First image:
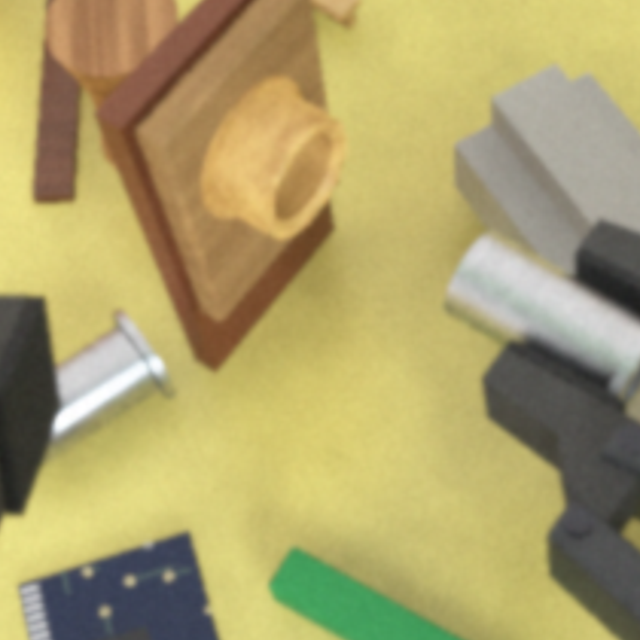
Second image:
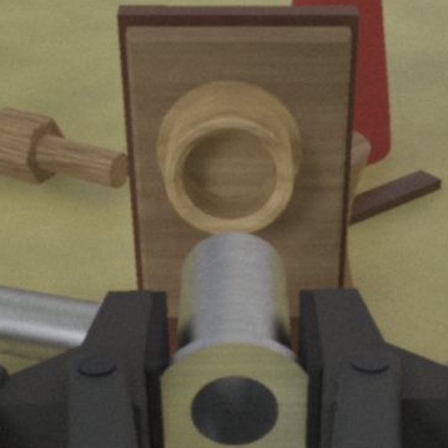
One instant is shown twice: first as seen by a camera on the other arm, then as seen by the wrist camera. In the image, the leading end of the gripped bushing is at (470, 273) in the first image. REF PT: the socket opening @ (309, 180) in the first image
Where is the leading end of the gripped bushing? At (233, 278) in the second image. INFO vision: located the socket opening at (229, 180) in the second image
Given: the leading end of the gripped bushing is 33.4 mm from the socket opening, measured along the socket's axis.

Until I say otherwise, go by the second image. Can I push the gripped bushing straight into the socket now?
Yes. It's lined up and straight, so slide it straight in.
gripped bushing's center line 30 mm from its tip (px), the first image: (625, 363)
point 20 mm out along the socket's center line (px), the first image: (403, 236)
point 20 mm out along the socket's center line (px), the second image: (230, 234)
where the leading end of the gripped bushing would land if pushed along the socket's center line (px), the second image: (232, 181)
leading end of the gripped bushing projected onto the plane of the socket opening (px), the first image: (310, 179)
